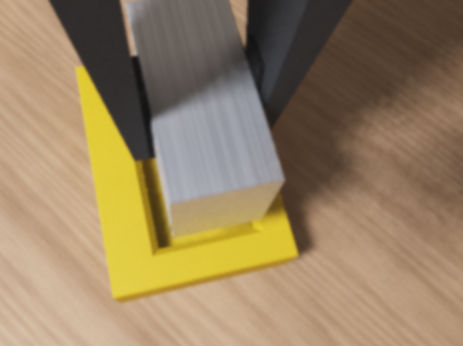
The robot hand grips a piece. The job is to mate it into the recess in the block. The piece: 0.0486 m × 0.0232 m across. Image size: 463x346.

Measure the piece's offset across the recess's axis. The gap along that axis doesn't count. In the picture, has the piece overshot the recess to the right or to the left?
It has overshot to the right.
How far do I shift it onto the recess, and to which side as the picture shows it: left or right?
2.7 mm to the left
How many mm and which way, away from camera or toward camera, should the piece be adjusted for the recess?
4.0 mm away from the camera.
